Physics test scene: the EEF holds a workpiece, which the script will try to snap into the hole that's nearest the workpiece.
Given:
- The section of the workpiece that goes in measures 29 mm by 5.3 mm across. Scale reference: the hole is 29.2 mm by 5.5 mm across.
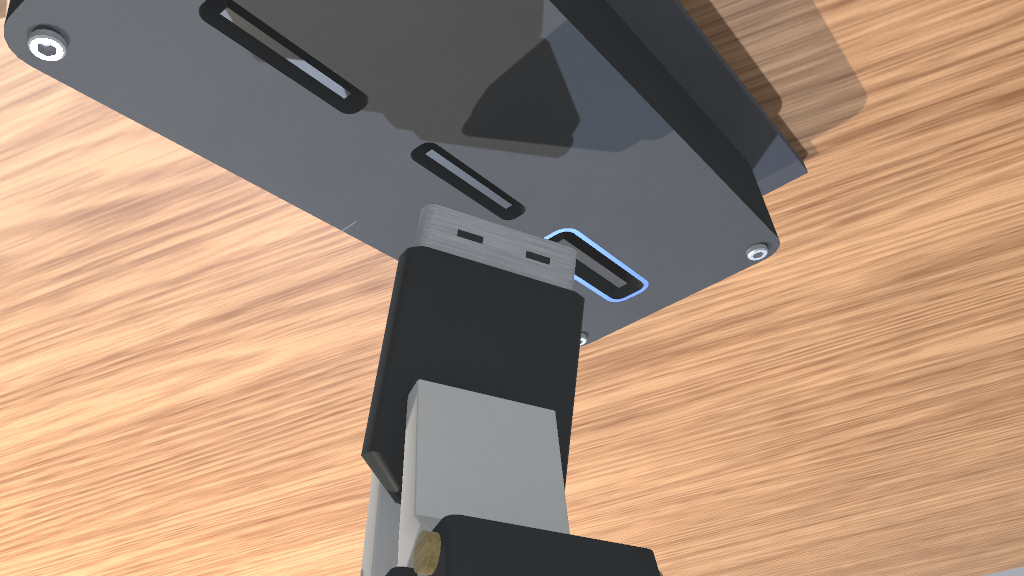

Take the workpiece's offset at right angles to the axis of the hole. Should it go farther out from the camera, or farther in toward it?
Farther out from the camera, 2.1 mm.
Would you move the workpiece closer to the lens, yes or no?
No
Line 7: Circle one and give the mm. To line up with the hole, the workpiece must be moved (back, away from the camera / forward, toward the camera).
Back, away from the camera, 2.1 mm
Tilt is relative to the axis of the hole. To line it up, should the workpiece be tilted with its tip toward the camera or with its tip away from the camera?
Tilt it 10° with its tip away from the camera.
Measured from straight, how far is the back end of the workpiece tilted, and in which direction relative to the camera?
10°, away from the camera
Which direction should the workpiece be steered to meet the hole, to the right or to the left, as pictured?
It should be steered to the left.
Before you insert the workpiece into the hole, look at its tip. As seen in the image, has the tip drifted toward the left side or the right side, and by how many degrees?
The right side, 16 degrees
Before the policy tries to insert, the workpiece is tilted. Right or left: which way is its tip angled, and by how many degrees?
Right, 16 degrees
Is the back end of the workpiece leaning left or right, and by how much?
Left, 16°
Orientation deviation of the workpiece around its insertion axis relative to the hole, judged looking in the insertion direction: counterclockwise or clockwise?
counterclockwise
